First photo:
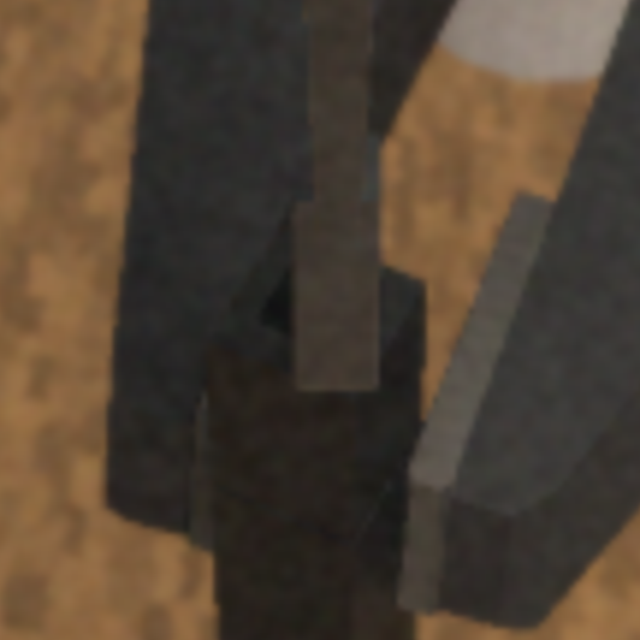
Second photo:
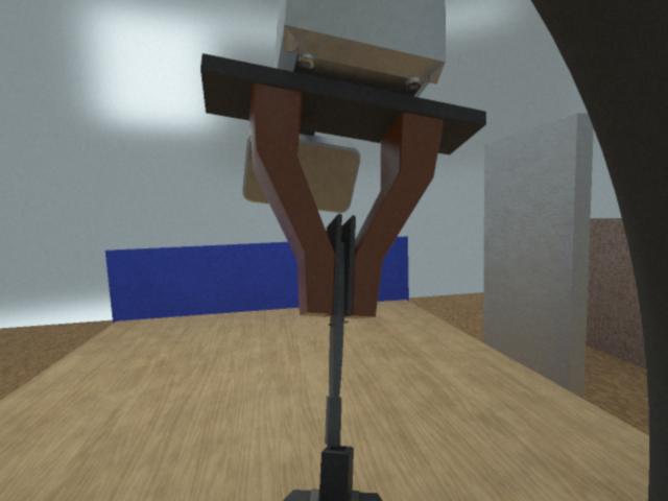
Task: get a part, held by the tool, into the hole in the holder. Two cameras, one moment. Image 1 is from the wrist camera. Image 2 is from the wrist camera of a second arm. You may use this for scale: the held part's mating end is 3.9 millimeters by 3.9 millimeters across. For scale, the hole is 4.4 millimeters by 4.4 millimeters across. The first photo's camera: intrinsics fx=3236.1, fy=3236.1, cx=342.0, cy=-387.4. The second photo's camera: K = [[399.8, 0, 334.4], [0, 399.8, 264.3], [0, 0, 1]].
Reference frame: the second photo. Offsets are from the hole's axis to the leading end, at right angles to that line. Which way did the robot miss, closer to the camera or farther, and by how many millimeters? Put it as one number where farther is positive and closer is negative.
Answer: +2.9 mm
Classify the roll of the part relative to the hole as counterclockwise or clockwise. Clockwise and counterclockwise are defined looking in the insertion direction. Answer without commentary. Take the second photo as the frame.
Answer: Counterclockwise
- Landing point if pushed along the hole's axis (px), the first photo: (335, 359)
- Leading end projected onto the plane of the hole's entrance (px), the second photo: (332, 445)
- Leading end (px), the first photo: (335, 357)
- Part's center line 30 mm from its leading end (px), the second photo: (336, 339)
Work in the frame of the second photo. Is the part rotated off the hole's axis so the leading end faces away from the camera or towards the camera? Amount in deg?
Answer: 0°
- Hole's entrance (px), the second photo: (338, 448)
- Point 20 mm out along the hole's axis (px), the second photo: (340, 375)
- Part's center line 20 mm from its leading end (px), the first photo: (338, 60)
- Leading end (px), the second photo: (332, 444)
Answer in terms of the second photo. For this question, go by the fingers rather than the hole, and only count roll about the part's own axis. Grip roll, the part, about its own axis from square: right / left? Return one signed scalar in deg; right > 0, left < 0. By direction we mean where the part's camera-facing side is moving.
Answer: 0
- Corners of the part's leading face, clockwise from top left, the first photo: (293, 323), (377, 323), (378, 392), (292, 391)
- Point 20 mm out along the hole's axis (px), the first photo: (316, 7)
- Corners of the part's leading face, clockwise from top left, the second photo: (324, 443), (337, 442), (340, 446), (327, 446)
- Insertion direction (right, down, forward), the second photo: [-0.04, 0.98, -0.19]
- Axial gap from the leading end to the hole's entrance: 0.2 mm
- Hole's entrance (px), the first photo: (317, 304)
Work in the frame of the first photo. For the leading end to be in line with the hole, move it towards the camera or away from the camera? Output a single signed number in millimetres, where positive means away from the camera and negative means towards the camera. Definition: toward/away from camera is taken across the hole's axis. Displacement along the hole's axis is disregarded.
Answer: 3.2
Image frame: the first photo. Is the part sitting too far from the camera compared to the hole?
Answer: No
